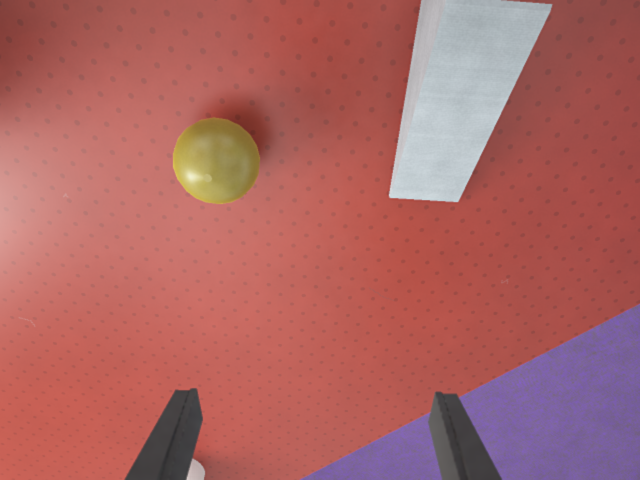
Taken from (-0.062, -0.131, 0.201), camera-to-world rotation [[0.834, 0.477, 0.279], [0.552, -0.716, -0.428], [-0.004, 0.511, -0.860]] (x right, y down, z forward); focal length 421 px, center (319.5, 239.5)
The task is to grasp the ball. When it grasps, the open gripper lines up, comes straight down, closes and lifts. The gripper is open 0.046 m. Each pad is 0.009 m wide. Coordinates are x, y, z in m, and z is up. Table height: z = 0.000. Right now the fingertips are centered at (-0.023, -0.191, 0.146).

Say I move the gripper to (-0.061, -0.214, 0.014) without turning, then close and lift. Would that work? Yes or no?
Yes

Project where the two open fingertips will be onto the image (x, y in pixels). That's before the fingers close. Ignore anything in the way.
(174, 163) and (273, 164)

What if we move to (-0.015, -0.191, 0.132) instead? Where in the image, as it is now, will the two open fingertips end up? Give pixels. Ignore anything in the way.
(246, 366) and (443, 369)

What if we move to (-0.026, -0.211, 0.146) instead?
(150, 450) and (360, 453)
